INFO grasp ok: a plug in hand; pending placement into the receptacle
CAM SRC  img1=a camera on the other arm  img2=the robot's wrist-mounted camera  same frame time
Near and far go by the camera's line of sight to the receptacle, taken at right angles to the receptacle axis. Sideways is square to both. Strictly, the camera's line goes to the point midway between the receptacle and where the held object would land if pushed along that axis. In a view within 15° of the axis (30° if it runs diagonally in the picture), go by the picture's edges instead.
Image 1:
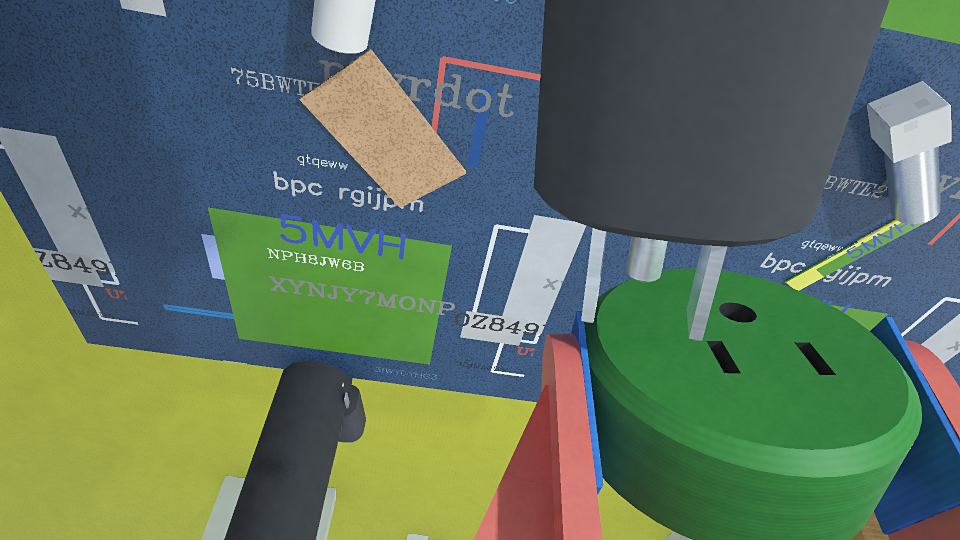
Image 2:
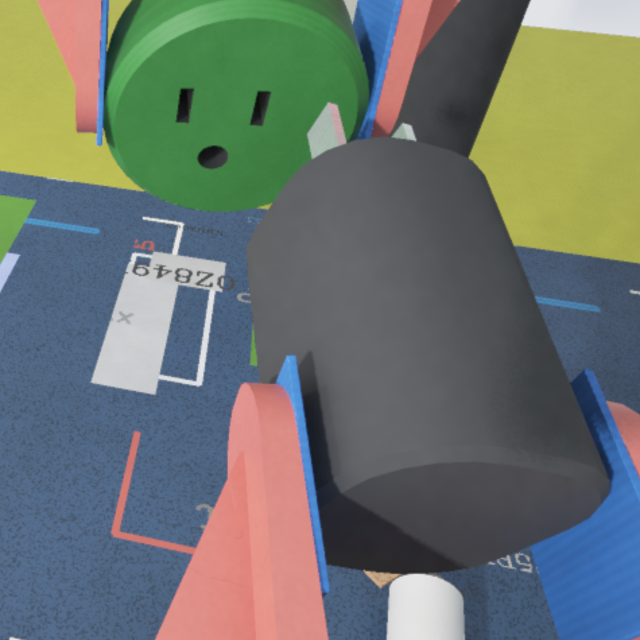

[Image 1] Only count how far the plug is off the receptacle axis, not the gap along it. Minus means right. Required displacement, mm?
-15.3 mm

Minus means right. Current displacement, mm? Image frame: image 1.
15.3 mm

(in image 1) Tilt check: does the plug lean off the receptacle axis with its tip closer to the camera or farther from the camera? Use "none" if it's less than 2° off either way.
none

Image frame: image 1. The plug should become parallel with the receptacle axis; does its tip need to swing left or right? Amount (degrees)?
0°

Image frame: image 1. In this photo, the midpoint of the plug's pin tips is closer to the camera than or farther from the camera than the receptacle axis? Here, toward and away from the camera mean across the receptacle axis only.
closer

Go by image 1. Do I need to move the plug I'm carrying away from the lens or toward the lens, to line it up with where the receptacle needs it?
I need to move it away from the lens.

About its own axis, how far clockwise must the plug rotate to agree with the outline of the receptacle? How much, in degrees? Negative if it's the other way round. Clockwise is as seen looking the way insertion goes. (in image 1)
-15
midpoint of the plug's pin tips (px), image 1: (641, 297)
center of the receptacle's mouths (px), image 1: (753, 334)
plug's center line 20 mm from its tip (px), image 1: (668, 152)
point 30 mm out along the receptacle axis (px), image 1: (818, 134)
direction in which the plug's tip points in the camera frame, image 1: [-0.01, 0.86, 0.50]
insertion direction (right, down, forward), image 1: [-0.01, 0.86, 0.50]
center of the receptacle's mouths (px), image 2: (217, 131)
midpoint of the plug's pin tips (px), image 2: (340, 152)
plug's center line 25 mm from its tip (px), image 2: (368, 269)
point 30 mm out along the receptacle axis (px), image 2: (229, 261)
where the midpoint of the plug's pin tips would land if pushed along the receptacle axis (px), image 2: (332, 117)
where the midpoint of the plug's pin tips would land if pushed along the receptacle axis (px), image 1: (631, 348)
